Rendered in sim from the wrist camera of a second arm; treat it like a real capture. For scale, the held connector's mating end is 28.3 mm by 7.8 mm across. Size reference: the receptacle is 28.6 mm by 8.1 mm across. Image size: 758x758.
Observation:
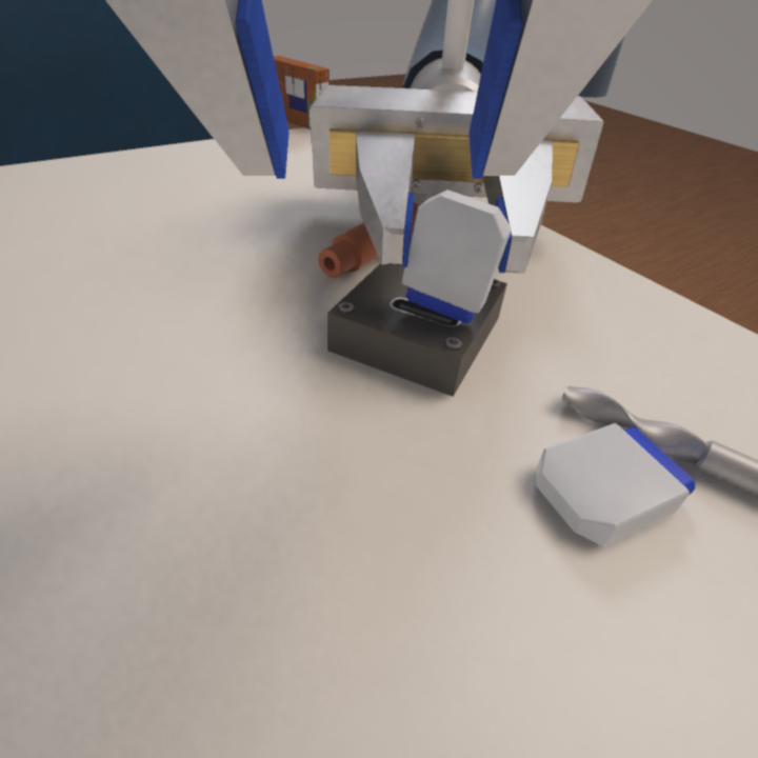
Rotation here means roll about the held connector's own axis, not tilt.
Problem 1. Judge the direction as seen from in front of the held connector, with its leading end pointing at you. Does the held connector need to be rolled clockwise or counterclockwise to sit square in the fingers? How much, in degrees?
20.6 degrees clockwise
